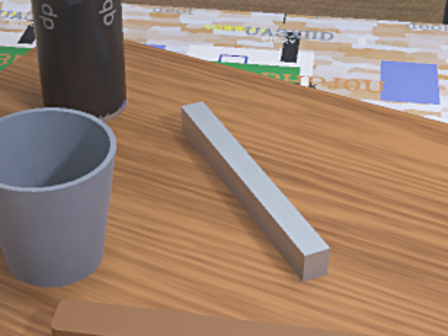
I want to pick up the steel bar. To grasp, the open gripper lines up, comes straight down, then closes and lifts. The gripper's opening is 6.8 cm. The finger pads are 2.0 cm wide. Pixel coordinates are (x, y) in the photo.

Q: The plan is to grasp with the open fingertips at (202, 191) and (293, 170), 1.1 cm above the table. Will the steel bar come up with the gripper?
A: Yes
